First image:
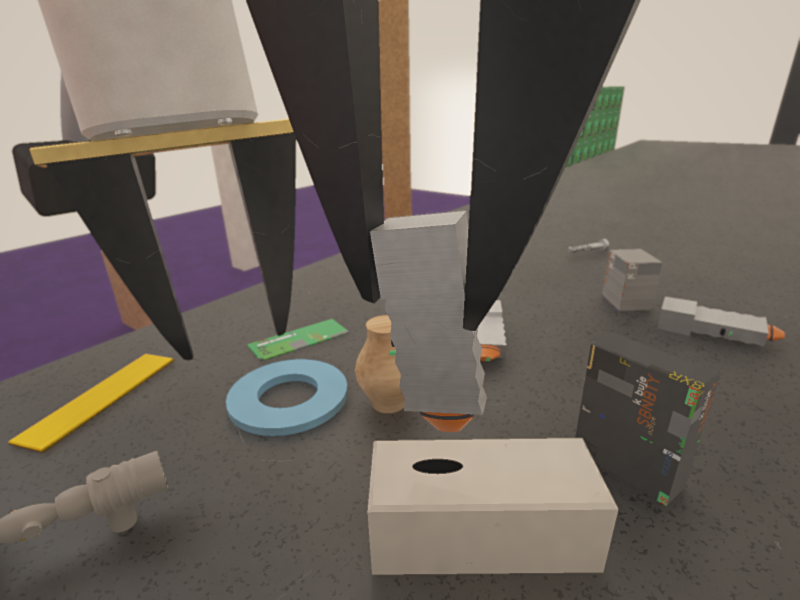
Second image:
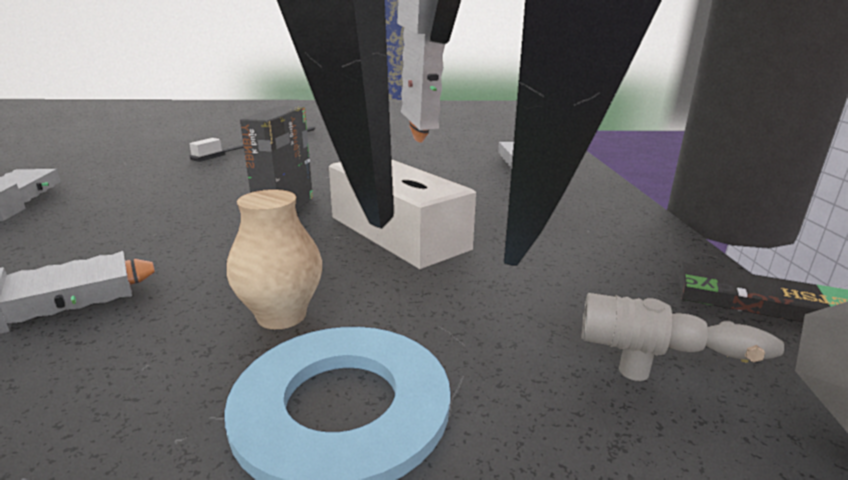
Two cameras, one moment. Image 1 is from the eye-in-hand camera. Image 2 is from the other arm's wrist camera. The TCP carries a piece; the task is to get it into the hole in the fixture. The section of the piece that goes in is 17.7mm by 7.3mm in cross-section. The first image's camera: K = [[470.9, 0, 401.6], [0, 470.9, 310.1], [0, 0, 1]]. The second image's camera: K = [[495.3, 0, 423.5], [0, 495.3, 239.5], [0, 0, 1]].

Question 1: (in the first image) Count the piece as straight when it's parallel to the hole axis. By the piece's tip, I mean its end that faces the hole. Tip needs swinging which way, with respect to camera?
Away from the camera.
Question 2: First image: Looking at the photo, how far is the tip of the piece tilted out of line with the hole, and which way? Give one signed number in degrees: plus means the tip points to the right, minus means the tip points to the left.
8°
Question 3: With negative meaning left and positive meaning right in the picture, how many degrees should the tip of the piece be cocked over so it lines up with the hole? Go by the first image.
-8°
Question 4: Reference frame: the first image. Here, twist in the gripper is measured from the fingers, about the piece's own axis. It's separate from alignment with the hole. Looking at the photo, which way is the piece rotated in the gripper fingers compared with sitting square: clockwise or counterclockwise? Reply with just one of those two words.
counterclockwise
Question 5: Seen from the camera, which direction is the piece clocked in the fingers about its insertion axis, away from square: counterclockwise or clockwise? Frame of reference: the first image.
counterclockwise
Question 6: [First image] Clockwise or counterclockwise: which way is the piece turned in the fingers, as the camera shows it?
counterclockwise
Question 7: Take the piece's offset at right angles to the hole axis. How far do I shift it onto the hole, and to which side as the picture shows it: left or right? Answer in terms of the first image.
3.5 mm to the left
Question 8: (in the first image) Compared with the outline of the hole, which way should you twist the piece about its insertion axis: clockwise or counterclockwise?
Twist it counterclockwise.
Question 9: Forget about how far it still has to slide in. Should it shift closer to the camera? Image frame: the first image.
No
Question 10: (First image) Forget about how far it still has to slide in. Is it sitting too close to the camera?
Yes
